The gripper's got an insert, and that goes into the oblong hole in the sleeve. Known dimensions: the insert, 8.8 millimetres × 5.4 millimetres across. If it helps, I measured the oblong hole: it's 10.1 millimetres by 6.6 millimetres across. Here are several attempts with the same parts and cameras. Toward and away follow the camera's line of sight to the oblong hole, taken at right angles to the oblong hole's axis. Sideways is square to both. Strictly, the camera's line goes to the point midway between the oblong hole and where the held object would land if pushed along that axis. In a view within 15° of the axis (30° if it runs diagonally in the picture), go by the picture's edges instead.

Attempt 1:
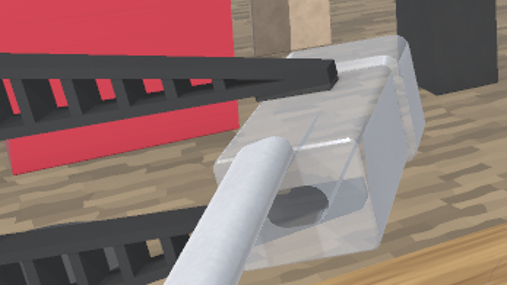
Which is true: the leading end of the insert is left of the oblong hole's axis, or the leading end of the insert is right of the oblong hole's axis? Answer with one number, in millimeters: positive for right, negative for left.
-8

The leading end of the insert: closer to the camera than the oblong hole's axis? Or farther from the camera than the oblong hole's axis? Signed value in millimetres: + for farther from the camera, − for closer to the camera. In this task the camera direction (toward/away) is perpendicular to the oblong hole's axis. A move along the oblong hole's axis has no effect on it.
-5

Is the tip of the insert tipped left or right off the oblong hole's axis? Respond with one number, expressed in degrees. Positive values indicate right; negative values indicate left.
-4
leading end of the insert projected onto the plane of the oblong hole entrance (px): x=265, y=154

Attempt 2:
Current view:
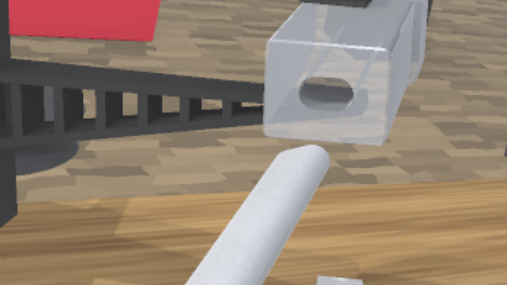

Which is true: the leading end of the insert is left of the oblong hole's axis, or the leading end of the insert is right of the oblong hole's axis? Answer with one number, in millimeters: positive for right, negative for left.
2

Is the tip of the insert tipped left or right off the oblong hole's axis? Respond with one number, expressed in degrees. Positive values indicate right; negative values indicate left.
2
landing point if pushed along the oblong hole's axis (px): x=340, y=95

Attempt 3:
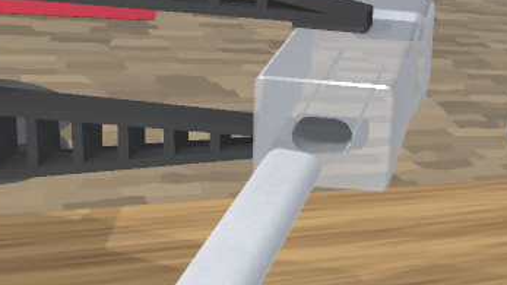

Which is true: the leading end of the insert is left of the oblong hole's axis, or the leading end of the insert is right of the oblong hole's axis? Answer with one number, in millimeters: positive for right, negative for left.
-2

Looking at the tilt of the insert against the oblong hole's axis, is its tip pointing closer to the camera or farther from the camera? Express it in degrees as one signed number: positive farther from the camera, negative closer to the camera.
2

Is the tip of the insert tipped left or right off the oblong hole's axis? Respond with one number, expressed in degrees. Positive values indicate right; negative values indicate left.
1
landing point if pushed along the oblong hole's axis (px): x=309, y=135
